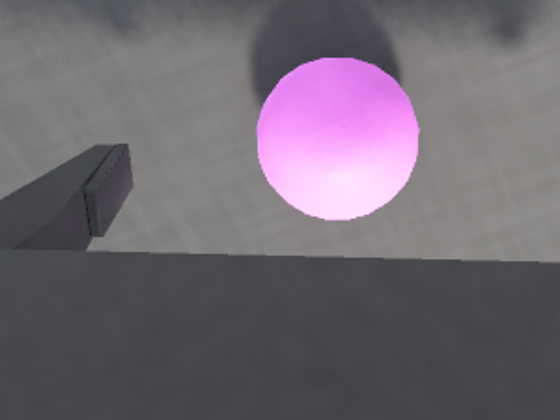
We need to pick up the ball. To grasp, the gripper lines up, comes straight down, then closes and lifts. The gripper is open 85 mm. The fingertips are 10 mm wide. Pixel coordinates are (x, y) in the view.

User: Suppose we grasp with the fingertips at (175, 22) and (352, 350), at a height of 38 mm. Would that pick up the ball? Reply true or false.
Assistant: false
